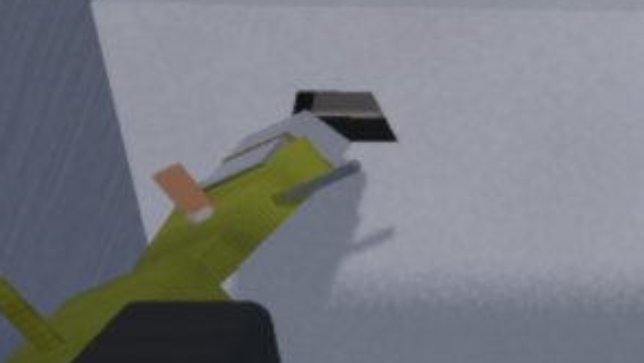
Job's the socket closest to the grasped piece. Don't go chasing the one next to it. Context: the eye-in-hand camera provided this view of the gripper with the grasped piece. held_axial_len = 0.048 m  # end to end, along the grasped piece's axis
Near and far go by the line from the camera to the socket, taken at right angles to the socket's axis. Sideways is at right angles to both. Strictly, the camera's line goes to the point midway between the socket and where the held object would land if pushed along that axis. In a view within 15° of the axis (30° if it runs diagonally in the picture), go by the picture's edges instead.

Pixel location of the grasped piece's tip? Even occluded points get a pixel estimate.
(293, 141)

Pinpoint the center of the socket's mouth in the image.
(338, 116)

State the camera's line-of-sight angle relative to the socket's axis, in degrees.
31.3°

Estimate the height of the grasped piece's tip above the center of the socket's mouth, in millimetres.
10.6 mm

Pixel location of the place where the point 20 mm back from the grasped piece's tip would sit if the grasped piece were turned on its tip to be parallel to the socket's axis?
(186, 256)

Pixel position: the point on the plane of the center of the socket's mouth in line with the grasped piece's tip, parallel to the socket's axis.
(337, 94)

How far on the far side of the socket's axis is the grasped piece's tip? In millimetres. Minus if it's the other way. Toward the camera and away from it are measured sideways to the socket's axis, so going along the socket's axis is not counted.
-1.8

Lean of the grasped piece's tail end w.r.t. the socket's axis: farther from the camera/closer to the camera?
farther

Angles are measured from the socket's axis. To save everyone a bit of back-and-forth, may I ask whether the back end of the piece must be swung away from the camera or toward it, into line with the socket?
Toward

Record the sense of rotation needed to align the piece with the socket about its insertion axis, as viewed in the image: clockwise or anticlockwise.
clockwise

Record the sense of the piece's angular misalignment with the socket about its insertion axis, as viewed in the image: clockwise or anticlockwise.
anticlockwise

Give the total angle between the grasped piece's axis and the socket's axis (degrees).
3.2°
